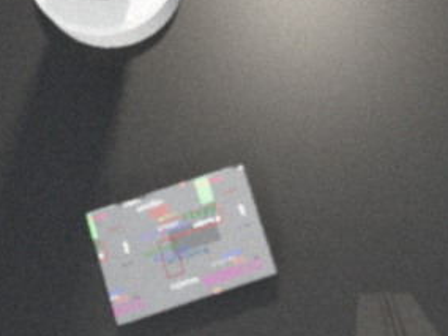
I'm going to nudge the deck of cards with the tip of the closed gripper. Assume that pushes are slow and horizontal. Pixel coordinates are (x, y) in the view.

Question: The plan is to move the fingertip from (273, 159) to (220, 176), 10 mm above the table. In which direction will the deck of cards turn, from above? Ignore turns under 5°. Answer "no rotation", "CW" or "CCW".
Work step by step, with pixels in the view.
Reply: In the view, it goes mostly left.
The center of mass is at (184, 243).
The push's line passes above the center of mass.
Pushing left, above the center of mass, turns it counterclockwise.
Answer: CCW
